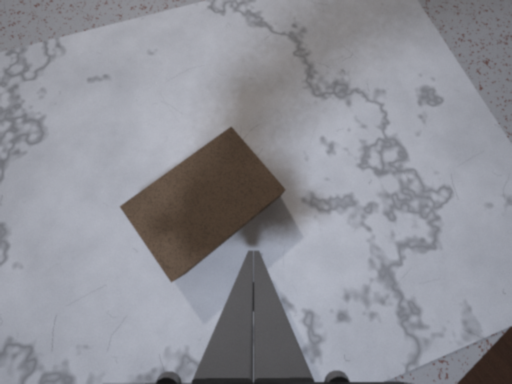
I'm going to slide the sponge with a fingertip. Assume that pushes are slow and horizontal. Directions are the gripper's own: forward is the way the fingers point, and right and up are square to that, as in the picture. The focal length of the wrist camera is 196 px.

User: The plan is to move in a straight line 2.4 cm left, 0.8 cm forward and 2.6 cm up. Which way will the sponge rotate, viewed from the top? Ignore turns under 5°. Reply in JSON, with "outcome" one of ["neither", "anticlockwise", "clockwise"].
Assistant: {"outcome": "neither"}
